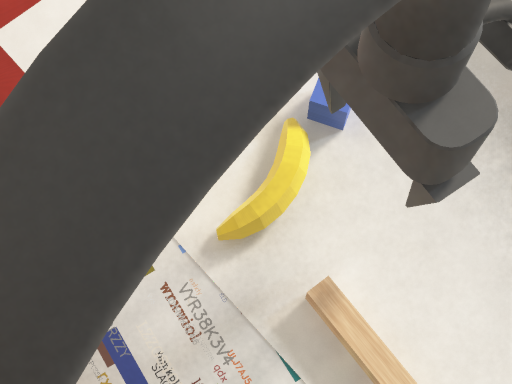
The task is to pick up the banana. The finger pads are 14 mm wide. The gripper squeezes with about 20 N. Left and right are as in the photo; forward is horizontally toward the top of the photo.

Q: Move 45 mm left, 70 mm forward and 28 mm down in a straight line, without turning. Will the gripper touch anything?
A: No.
